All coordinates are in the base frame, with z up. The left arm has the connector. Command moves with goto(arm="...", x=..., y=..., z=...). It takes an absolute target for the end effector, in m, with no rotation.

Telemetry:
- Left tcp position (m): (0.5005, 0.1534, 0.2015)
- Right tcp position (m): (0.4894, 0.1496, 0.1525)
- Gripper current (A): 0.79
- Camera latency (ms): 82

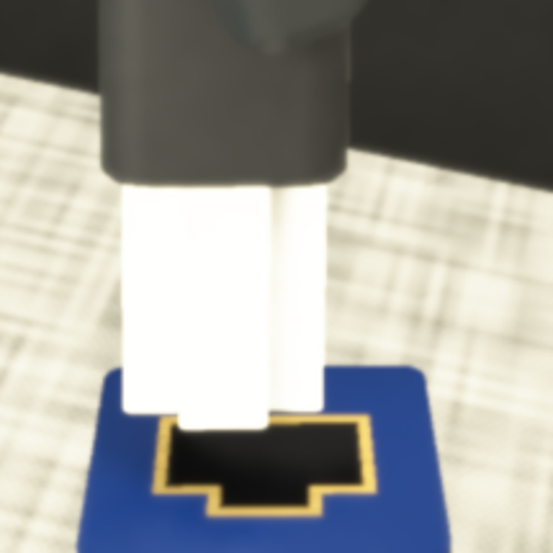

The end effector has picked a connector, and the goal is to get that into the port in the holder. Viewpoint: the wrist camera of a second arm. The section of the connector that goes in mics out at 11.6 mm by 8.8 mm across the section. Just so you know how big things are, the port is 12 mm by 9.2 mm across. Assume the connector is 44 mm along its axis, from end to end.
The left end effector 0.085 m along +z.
goto(arm="left", x=0.5005, y=0.1534, z=0.2865)
